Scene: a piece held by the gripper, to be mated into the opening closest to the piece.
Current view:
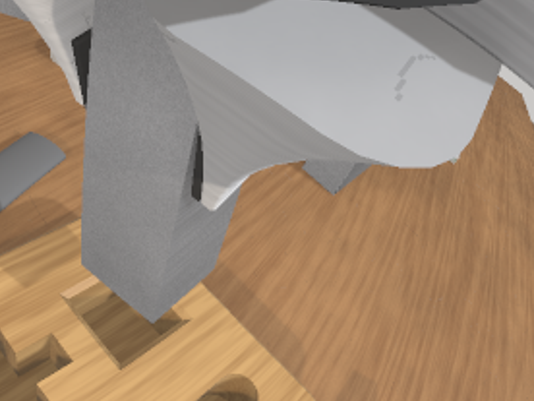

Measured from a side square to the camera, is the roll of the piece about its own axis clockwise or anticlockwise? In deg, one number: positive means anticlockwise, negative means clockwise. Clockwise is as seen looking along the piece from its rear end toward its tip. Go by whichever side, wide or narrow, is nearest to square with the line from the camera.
-34.3
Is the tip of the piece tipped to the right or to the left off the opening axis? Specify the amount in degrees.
7.4 degrees right
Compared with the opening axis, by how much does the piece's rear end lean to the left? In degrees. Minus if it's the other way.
7.4
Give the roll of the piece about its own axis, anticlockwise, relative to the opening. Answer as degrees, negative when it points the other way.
6.4
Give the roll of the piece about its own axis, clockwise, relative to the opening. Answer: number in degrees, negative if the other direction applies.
-6.4
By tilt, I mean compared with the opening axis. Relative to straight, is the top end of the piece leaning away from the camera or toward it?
It leans 4.1 degrees away from the camera.
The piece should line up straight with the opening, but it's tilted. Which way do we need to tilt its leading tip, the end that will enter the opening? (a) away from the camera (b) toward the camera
a
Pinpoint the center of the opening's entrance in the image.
(127, 307)
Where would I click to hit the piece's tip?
(148, 268)
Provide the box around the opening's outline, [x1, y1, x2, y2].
[68, 260, 184, 361]
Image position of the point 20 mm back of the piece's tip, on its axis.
(158, 211)
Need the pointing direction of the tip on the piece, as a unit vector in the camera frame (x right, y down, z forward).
[-0.17, 0.77, 0.62]
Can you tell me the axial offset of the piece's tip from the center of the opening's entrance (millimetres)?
23.9
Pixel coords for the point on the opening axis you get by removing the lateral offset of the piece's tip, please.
(143, 263)
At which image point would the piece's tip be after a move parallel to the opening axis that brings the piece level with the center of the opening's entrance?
(131, 311)
